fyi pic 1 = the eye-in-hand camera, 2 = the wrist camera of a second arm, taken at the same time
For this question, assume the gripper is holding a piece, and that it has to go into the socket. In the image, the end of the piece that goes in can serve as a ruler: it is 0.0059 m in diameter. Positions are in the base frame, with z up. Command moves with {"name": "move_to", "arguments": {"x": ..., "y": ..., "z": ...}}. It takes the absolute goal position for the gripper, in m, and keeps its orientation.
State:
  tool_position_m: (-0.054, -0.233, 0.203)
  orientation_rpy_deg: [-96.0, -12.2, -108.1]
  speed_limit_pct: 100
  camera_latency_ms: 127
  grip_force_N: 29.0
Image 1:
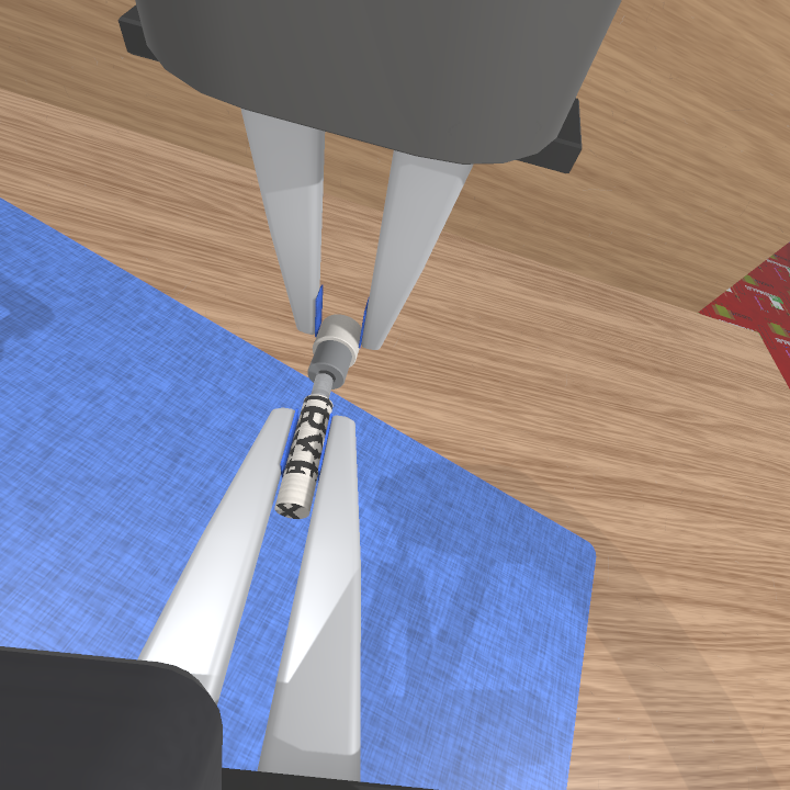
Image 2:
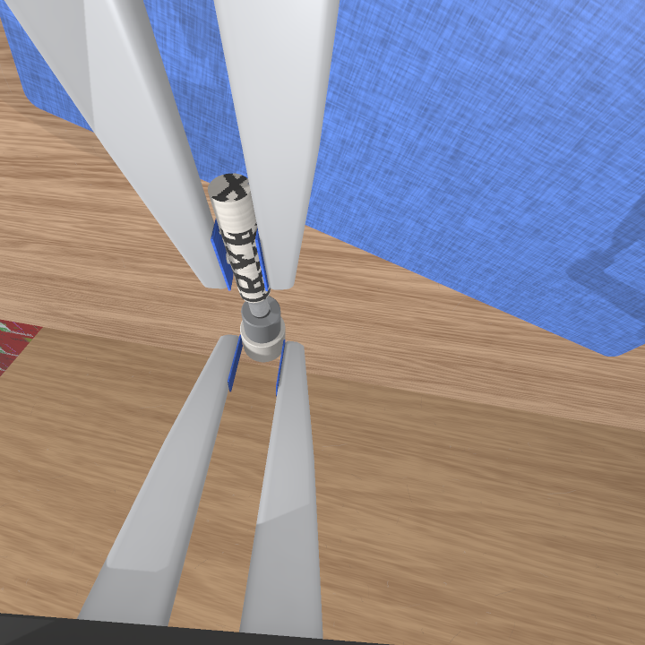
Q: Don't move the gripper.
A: {"name": "move_to", "arguments": {"x": -0.054, "y": -0.233, "z": 0.203}}
